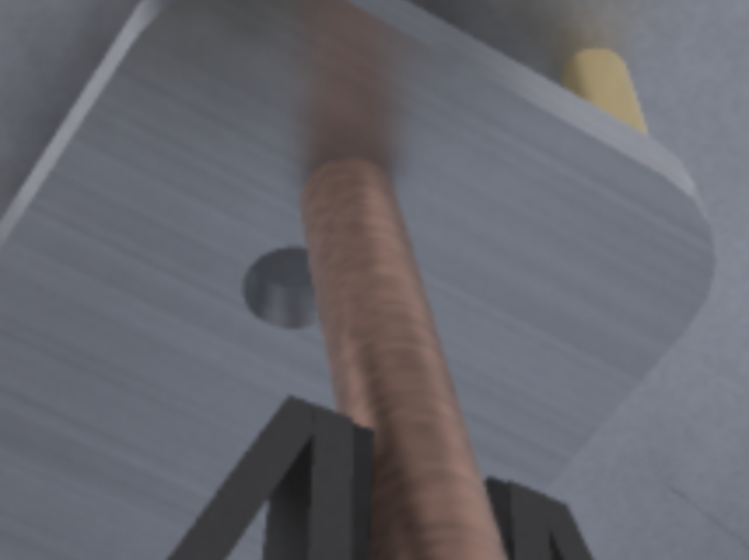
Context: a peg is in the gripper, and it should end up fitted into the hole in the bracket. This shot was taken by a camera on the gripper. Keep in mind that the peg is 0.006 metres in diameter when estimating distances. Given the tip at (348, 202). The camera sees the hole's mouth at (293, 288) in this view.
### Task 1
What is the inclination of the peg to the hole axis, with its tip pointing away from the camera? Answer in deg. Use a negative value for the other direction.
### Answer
8
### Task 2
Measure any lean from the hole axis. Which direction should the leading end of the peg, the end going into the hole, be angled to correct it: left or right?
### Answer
right
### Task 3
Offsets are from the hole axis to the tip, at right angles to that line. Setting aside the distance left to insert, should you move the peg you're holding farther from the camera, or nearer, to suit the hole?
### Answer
Farther
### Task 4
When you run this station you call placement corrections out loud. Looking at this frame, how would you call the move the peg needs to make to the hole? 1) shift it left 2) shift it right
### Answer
1
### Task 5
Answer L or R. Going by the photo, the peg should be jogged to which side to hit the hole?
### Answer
L
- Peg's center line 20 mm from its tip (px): (388, 369)
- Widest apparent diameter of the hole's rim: 101 px
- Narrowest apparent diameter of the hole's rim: 81 px
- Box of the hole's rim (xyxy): [243, 247, 343, 328]
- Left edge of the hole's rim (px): (242, 290)
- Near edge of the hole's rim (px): (291, 247)
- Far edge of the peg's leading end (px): (349, 247)
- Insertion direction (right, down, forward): [-0.06, -0.52, 0.85]
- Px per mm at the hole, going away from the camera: 13.0
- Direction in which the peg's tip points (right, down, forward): [-0.13, -0.40, 0.91]
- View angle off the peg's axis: 26 degrees
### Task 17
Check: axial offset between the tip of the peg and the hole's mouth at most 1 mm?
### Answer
Yes
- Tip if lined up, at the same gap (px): (293, 294)
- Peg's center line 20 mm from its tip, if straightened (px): (360, 415)
